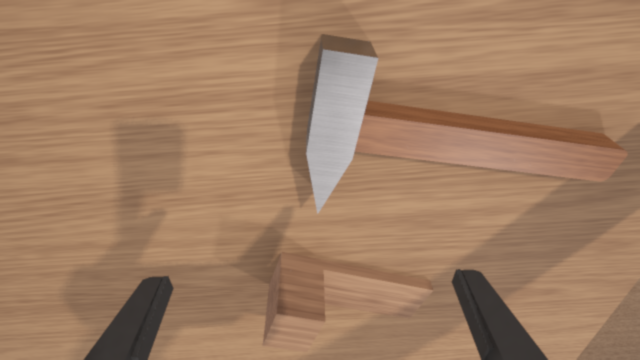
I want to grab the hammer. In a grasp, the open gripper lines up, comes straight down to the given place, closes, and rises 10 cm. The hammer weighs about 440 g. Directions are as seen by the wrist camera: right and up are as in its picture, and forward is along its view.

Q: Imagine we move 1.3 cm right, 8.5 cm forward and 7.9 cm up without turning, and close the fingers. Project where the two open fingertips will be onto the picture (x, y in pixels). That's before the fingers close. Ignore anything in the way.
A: (265, 81) and (415, 78)

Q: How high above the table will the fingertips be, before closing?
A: 1.0 cm

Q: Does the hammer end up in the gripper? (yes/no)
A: yes

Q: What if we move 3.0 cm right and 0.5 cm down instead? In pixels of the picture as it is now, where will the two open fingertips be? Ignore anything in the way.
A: (281, 299) and (562, 292)

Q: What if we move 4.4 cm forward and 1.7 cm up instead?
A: (217, 208) and (412, 204)

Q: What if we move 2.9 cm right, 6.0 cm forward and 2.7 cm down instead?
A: (292, 303) and (466, 299)

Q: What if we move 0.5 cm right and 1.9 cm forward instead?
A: (211, 264) and (447, 259)

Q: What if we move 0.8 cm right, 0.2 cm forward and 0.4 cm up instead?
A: (200, 264) and (477, 258)

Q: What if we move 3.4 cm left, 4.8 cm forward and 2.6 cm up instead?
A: (137, 183) and (326, 180)
